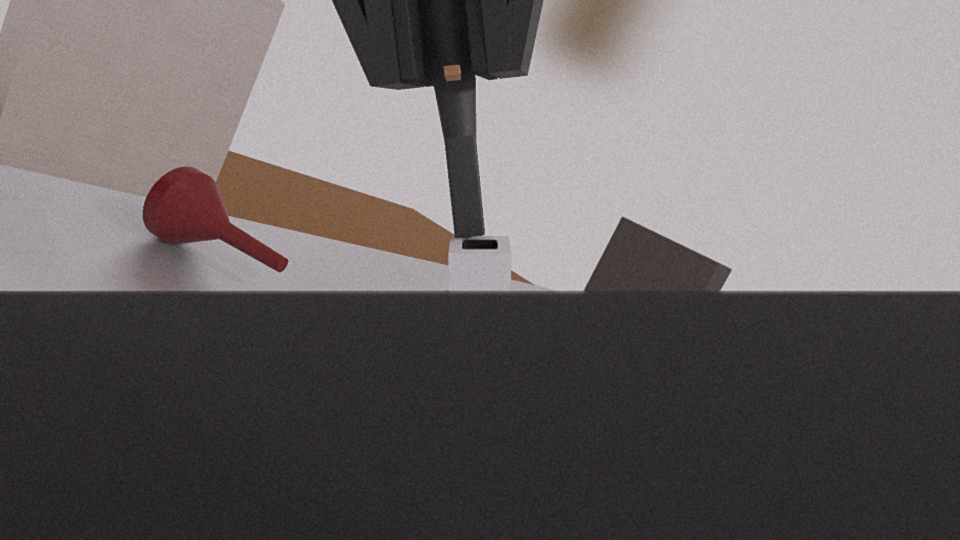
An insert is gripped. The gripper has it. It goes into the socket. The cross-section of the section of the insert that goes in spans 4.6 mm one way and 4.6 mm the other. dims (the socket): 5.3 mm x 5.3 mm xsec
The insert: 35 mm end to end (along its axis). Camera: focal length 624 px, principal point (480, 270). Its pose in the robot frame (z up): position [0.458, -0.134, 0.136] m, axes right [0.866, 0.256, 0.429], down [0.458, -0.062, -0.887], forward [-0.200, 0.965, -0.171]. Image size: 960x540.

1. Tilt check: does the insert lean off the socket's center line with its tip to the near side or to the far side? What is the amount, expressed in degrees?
5° to the near side
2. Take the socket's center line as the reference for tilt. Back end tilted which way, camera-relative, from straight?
Away from the camera.
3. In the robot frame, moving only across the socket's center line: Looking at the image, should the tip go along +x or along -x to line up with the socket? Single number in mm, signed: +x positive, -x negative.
2.5
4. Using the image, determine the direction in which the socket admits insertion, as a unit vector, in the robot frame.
[0.37, 0.25, -0.89]
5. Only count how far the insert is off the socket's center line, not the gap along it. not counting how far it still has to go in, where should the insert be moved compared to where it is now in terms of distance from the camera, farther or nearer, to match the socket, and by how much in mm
nearer, 3.6 mm
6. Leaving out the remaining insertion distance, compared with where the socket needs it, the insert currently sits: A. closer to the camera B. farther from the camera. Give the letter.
B
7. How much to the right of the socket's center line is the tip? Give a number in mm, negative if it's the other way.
-1.5
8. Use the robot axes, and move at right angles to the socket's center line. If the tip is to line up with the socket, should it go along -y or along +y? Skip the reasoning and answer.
-y
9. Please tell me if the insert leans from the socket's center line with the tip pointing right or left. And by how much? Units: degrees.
5° right
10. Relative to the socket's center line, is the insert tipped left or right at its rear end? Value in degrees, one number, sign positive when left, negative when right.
5
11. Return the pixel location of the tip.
(469, 234)
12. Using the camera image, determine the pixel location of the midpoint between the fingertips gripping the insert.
(453, 80)
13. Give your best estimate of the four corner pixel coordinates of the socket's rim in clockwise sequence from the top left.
(462, 239), (497, 239), (498, 249), (461, 249)
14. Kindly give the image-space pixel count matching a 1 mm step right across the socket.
6.8
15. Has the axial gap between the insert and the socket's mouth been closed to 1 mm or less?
yes
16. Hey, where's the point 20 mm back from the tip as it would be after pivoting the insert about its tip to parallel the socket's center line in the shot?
(469, 99)
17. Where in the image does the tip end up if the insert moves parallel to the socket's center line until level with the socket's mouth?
(470, 237)
